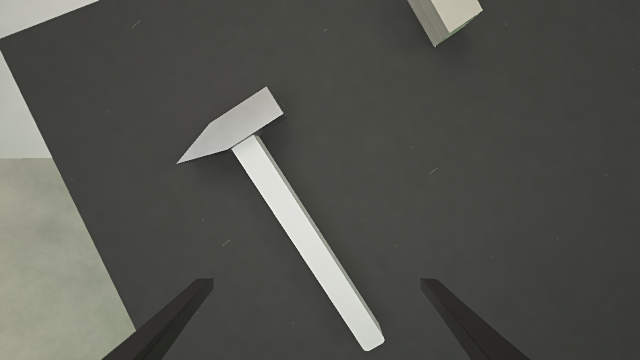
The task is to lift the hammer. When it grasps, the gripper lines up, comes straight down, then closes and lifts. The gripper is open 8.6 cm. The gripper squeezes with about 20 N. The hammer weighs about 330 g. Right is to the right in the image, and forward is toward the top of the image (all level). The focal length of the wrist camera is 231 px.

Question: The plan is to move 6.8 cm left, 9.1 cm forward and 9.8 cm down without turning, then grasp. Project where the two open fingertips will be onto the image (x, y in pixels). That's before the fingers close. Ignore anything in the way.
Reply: [177, 105] and [286, 106]

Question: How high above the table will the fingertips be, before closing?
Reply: 1.1 cm

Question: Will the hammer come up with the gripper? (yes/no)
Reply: no

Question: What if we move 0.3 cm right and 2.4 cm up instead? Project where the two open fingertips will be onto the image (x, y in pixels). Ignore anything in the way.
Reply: [190, 324] and [463, 324]

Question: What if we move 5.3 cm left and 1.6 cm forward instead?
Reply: [81, 245] and [293, 246]

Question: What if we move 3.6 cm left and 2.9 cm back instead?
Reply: [132, 346] and [333, 346]

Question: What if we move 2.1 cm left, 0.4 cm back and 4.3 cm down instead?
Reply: [210, 250] and [353, 250]

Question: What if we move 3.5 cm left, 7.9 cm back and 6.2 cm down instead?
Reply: [209, 338] and [329, 338]

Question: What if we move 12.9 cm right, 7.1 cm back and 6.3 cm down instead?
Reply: [436, 326] and [554, 326]

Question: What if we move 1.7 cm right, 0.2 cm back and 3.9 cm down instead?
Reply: [273, 248] and [420, 249]
